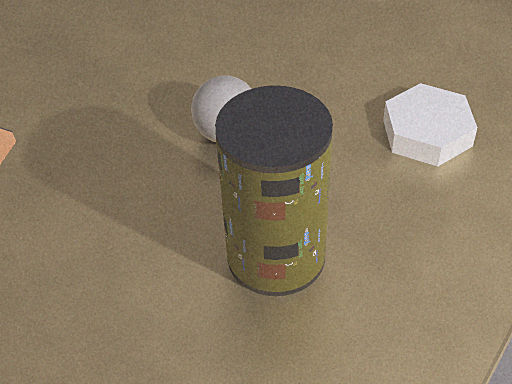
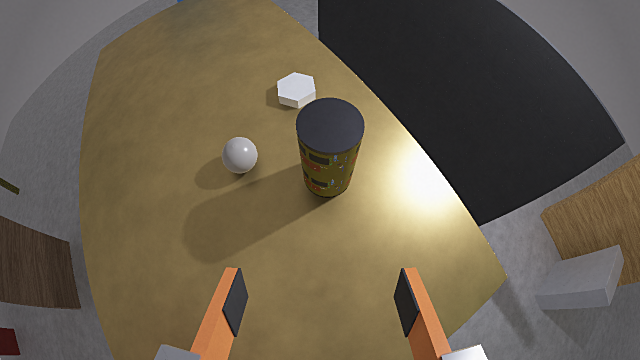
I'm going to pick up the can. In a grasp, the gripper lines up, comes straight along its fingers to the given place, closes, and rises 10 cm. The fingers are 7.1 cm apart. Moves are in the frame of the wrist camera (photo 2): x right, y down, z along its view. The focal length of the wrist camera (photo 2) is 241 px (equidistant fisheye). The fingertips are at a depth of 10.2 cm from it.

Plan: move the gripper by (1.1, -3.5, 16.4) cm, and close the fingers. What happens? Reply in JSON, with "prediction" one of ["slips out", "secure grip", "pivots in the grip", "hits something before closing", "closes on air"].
{"prediction": "closes on air"}

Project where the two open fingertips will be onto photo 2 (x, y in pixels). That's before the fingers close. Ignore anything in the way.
(297, 191) and (361, 191)

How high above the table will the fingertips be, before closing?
5.8 cm

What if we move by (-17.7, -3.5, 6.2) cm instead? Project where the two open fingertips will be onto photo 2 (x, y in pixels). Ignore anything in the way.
(100, 193) and (148, 196)

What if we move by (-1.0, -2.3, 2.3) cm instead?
(237, 226) and (368, 227)

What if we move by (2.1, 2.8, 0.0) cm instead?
(291, 333) and (428, 324)

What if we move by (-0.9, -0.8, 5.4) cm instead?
(255, 239) and (360, 240)

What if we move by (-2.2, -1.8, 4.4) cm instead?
(231, 227) and (342, 229)

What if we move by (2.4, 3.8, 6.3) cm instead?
(305, 295) and (398, 292)

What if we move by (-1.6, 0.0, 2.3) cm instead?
(229, 264) and (355, 267)

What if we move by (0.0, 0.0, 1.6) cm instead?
(253, 271) and (388, 271)
